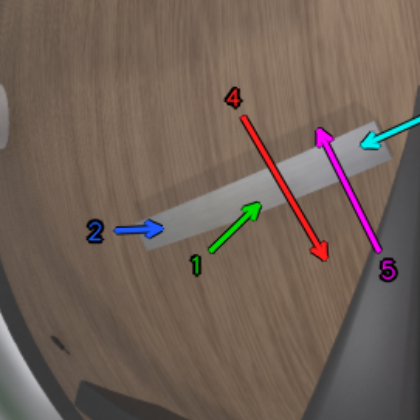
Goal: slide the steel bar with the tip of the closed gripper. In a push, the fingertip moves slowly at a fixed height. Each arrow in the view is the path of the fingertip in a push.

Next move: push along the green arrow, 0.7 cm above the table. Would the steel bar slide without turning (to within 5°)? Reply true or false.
true
